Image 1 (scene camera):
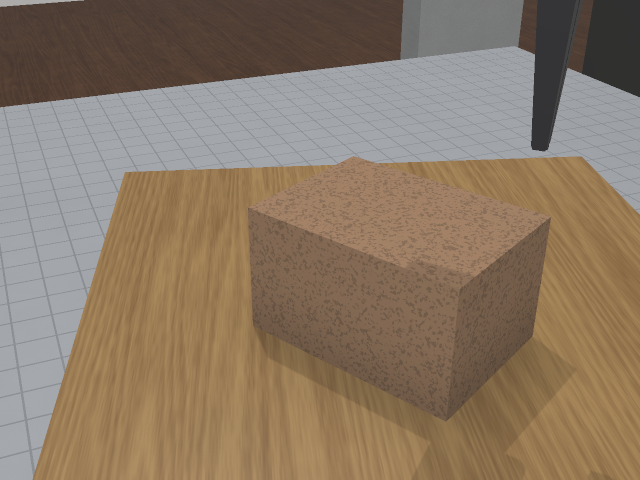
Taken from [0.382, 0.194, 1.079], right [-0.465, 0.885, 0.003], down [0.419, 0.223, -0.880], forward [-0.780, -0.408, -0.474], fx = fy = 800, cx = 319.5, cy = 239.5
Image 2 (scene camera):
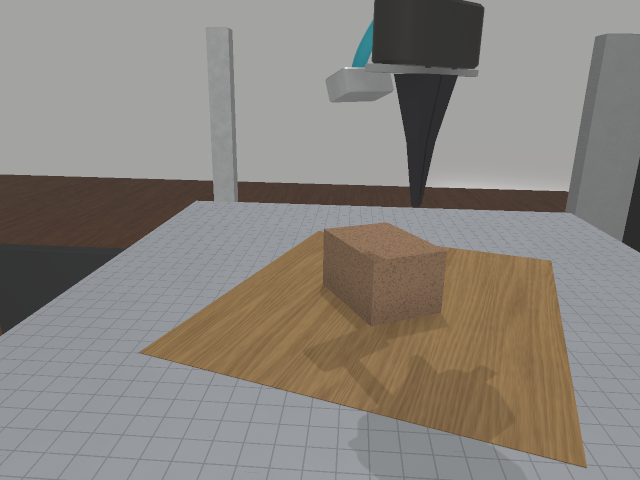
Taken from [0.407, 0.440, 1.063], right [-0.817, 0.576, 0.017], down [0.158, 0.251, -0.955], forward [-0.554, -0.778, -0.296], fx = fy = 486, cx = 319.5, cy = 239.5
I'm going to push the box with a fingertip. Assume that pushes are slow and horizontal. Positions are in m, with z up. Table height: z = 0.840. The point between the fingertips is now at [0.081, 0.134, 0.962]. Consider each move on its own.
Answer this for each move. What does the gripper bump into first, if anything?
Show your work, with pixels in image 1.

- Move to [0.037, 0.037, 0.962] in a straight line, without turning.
Path of the gripper's tip: [540, 148] to [364, 82]
Height above the table: 0.122 m to 0.122 m
Nothing is in the way.
Answer: Nothing

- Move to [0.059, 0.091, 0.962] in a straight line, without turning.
Path of the gripper's tip: [540, 148] to [455, 113]
Height above the table: 0.122 m to 0.122 m
Nothing is in the way.
Answer: Nothing
